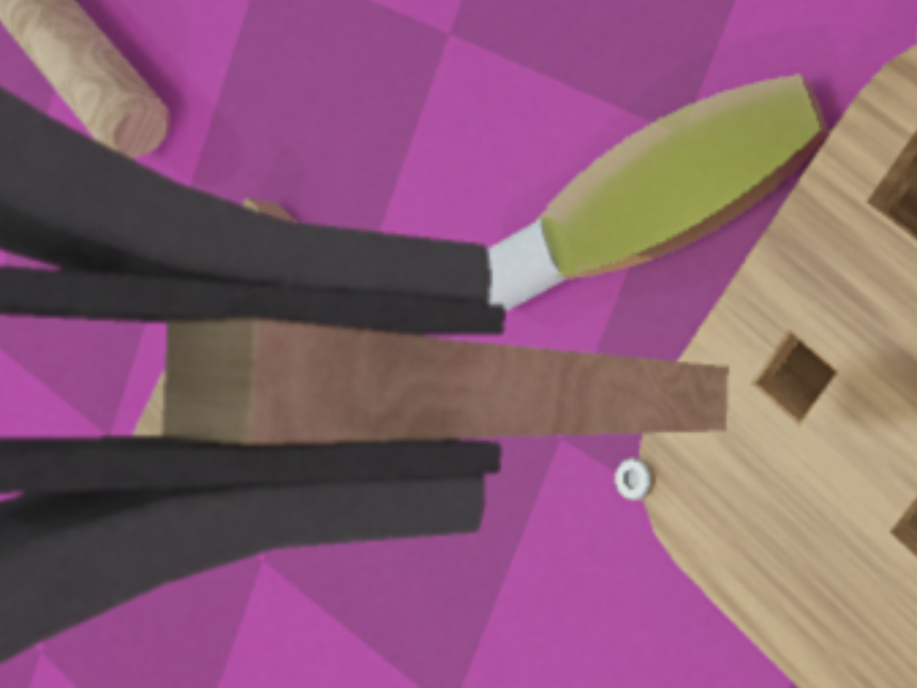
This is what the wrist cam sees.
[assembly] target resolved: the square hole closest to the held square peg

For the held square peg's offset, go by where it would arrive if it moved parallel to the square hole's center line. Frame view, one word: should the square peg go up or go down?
up
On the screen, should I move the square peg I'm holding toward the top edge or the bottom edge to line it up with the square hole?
top
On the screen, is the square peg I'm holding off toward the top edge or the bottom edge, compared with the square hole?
bottom
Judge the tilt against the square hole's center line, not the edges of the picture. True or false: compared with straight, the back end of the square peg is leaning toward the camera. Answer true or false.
true
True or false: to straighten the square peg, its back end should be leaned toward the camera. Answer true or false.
false
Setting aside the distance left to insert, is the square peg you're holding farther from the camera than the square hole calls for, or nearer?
Farther
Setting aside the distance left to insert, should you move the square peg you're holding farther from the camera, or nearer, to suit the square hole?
Nearer
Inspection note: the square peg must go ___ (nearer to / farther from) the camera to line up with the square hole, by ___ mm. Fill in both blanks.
Nearer to, 1 mm
